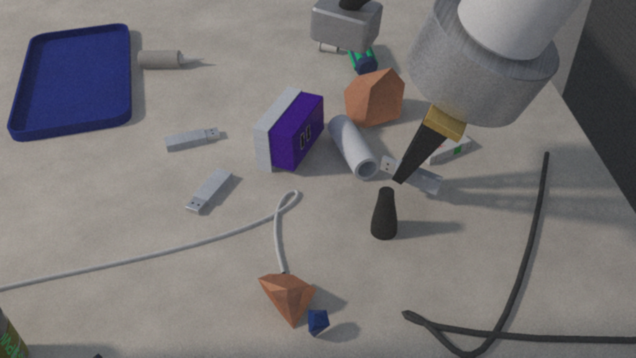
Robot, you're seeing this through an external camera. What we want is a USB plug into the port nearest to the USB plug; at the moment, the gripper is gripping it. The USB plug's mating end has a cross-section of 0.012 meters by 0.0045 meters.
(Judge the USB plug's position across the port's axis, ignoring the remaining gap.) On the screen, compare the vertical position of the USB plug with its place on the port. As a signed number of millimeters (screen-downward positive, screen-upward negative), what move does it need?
-1.4 mm
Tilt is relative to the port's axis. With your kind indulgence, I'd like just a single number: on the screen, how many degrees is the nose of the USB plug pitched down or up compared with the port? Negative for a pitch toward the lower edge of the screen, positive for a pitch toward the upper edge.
+9°
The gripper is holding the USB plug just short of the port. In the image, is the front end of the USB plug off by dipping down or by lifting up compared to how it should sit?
up
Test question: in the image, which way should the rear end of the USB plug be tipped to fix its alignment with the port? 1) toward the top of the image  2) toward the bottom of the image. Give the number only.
1
